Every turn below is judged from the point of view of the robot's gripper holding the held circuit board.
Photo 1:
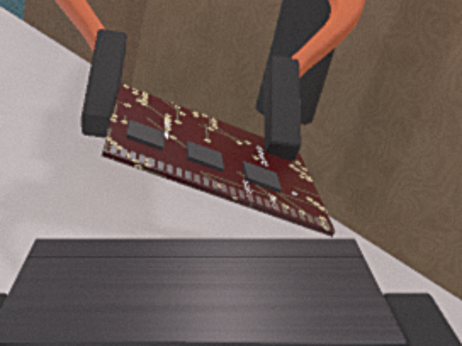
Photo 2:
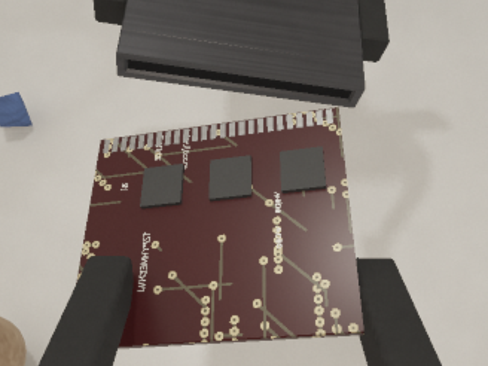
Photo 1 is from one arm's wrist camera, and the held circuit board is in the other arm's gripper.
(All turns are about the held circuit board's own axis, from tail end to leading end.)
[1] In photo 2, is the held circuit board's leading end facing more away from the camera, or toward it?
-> Away
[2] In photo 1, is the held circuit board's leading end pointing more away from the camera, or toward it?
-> Toward
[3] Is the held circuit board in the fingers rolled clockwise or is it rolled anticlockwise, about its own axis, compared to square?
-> Anticlockwise
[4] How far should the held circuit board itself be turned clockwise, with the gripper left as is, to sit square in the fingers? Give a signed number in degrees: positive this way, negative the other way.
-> +13
